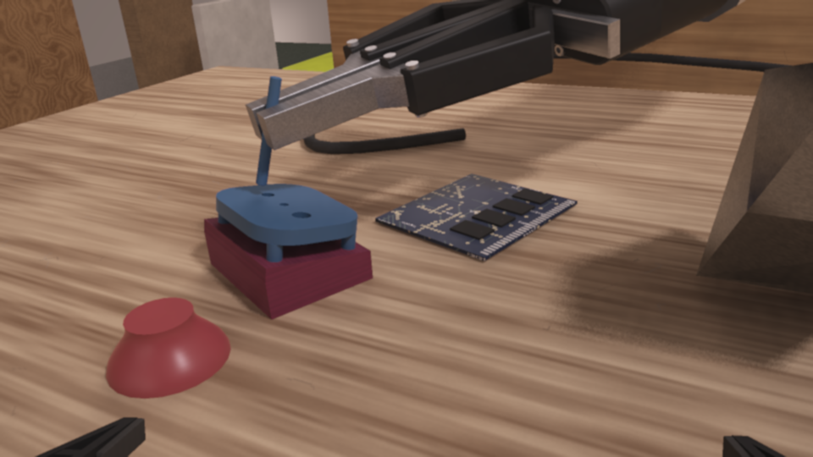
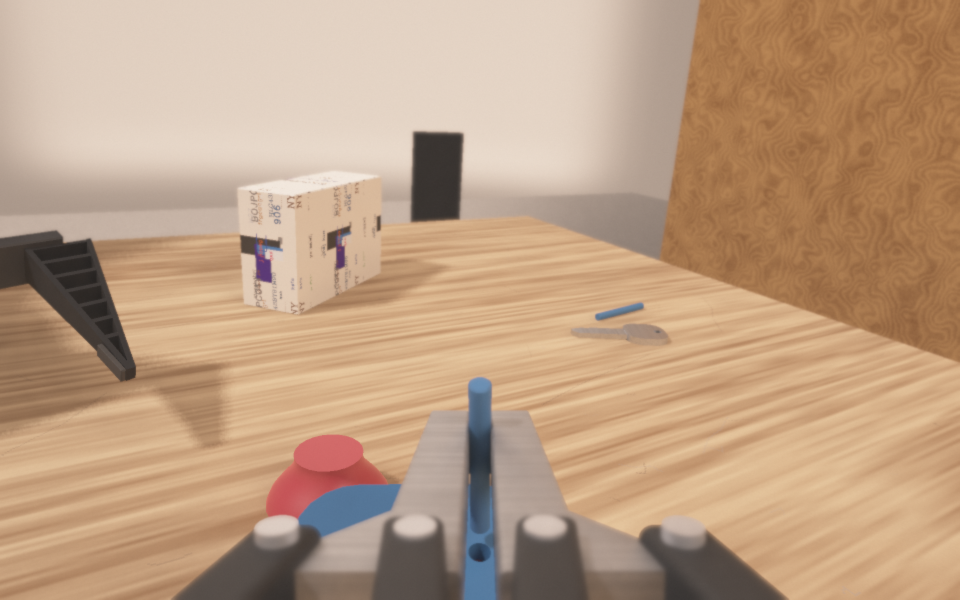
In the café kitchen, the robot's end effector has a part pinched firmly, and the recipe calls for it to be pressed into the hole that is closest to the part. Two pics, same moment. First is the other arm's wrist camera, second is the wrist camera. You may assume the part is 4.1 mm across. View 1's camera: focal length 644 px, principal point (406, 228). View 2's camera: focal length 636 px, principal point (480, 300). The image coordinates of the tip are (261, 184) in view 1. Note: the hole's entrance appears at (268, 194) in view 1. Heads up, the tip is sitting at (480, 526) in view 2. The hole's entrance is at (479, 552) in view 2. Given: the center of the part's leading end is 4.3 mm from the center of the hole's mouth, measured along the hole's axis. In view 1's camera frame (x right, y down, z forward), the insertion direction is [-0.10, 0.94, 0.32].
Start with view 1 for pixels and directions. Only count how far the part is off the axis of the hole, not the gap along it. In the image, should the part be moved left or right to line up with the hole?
Right
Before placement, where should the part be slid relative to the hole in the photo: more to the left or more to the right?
It should be slid more to the right.
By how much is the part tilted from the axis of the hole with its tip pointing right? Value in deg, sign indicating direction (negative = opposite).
-6
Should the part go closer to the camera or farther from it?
Farther
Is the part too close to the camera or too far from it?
Too close
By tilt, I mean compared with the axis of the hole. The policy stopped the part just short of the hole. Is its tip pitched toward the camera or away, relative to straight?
Its tip is pitched away from the camera.
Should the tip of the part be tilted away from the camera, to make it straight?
No
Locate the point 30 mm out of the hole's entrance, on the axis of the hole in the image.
(270, 112)
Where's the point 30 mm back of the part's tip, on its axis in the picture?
(272, 102)
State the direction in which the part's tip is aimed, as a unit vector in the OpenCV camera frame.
[-0.21, 0.92, 0.33]
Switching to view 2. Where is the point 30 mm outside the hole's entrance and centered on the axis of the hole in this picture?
(492, 440)
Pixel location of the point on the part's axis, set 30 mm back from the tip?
(479, 420)
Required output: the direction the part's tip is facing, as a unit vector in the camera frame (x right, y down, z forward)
[0.00, 0.83, 0.56]
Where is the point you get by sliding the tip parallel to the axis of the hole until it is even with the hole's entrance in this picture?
(478, 540)
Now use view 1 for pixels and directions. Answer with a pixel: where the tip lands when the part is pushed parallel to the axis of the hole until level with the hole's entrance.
(261, 195)
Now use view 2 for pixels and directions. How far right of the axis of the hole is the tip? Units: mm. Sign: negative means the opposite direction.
-0.5
